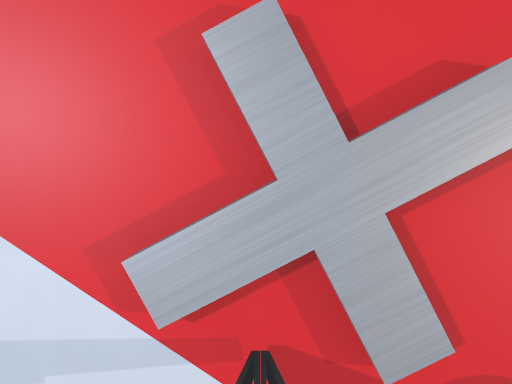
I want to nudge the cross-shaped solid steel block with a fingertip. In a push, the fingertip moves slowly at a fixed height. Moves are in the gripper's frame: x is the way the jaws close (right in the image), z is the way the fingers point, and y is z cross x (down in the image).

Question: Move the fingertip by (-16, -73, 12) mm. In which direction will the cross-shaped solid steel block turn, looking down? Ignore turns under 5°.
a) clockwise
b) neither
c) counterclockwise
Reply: a
